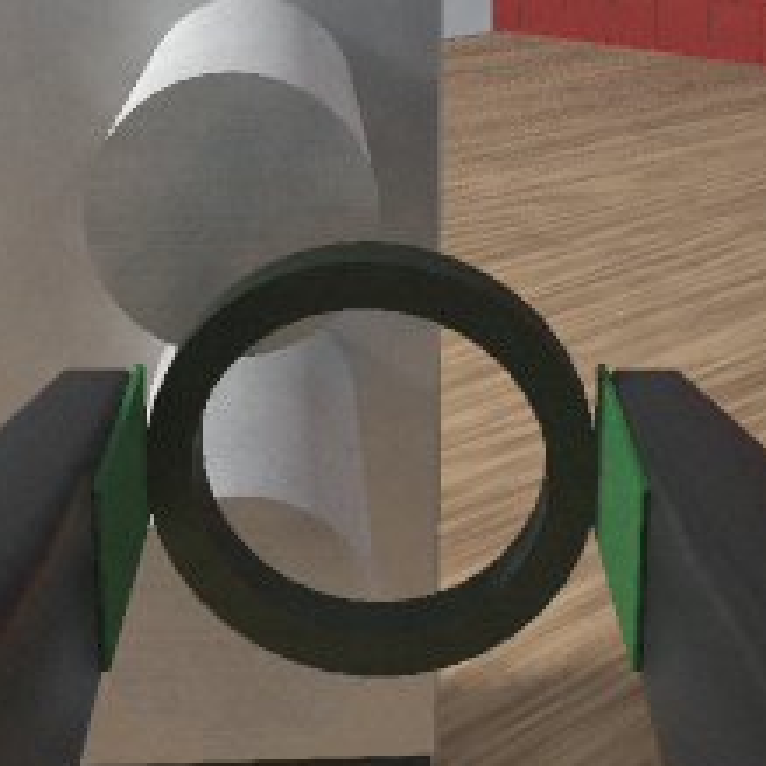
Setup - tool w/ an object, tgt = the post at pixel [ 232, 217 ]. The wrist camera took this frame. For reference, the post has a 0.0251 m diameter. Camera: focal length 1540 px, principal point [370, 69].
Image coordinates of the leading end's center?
[372, 447]
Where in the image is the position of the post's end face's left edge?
[84, 220]
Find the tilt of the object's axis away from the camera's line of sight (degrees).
28
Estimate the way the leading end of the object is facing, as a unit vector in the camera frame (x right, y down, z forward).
[0.07, -0.23, 0.97]
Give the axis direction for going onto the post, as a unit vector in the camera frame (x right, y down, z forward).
[-0.05, -0.16, 0.99]
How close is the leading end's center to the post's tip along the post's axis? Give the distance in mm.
Can't tell exactly from nearly end-on: about 4 to 18 mm. A look from the side would settle it.
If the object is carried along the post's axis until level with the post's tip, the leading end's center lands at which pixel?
[366, 398]
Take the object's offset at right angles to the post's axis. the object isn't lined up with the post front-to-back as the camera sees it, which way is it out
back, away from the camera
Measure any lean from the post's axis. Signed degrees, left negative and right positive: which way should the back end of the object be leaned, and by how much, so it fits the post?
+7°
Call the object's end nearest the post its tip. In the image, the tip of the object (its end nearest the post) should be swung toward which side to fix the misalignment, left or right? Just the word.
left
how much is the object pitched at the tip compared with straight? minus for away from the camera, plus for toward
+4°
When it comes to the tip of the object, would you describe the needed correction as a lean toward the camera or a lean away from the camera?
Away
